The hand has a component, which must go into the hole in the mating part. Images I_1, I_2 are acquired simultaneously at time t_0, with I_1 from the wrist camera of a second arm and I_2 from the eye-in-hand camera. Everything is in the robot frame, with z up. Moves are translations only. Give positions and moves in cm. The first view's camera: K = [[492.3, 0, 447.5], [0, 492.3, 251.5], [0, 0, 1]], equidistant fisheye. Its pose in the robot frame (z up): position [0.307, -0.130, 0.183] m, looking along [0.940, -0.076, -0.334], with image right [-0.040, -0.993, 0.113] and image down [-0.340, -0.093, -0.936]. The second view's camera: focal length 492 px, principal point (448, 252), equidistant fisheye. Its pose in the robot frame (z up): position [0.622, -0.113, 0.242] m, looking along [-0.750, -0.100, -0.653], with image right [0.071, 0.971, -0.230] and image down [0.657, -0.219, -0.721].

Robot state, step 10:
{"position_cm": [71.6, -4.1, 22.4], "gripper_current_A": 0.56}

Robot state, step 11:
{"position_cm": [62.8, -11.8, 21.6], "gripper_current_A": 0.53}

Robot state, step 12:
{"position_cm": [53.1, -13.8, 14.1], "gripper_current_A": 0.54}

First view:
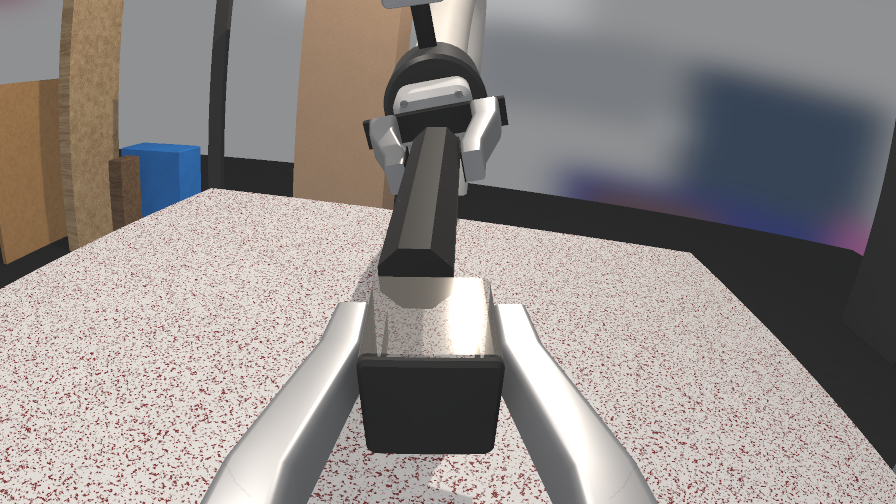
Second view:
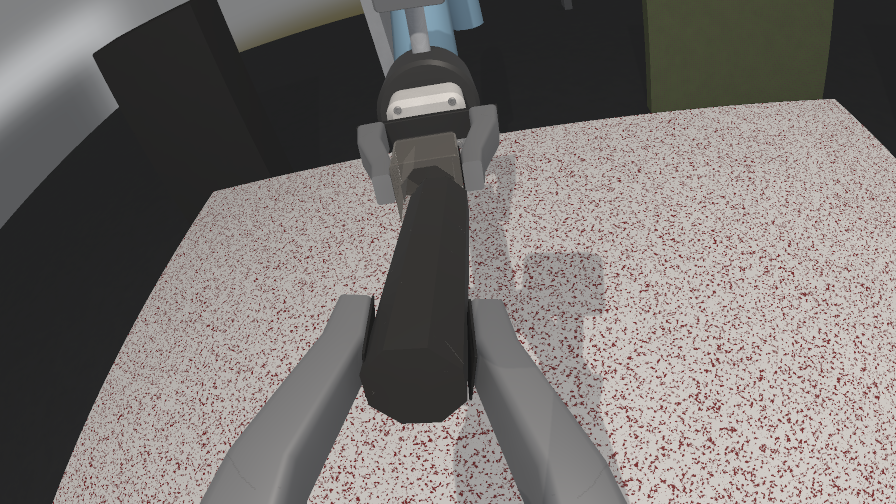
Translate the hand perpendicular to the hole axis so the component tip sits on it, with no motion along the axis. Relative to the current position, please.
[0.0, -0.5, -0.2]

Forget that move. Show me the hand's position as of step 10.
[71.6, -4.1, 22.4]
